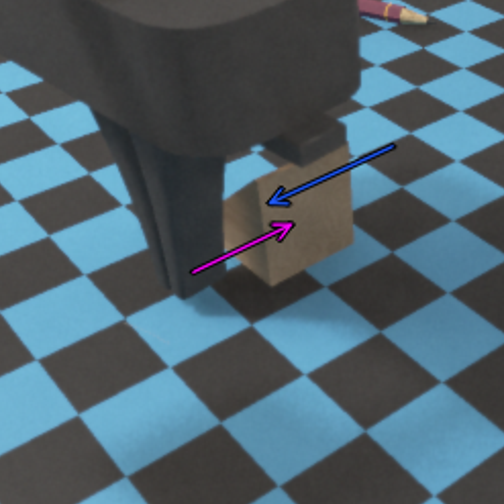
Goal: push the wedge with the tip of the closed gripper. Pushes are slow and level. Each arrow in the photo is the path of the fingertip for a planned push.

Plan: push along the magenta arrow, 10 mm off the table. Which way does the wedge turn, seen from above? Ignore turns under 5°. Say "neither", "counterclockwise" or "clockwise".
counterclockwise
